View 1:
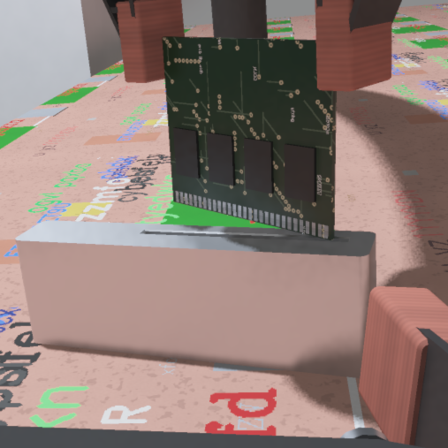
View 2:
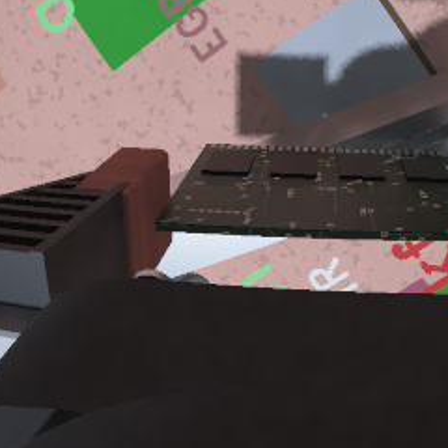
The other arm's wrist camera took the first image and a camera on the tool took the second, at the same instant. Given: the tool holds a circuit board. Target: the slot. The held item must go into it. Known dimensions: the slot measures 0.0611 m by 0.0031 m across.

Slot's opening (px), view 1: [240, 235]
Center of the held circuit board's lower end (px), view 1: [246, 218]
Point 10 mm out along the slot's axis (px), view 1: [237, 202]
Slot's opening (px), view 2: [339, 171]
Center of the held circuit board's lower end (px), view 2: [329, 150]
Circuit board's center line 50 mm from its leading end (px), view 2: [333, 232]
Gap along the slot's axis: 2.7 mm
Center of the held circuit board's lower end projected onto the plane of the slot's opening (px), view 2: [330, 147]
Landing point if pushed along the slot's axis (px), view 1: [246, 227]

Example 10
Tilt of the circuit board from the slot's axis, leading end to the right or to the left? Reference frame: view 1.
Left

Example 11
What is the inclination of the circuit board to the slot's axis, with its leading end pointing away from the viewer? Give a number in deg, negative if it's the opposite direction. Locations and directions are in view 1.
1

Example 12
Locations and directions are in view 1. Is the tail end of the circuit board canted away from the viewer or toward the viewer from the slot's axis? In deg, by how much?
Toward, 1°

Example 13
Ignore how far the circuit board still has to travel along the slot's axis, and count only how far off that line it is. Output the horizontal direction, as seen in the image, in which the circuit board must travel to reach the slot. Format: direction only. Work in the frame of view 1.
left

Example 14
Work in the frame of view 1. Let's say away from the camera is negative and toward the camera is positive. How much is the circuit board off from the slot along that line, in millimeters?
-6.2 mm

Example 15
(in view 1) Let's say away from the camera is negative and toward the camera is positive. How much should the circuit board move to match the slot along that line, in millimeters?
+6.2 mm

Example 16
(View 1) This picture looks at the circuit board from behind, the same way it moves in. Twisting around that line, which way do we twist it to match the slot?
Counterclockwise.

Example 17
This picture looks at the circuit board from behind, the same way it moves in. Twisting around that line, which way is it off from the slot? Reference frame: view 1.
Clockwise.

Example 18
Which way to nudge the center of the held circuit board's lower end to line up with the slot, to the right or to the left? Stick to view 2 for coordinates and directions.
Right

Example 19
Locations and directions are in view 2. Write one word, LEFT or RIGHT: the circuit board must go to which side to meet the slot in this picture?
RIGHT
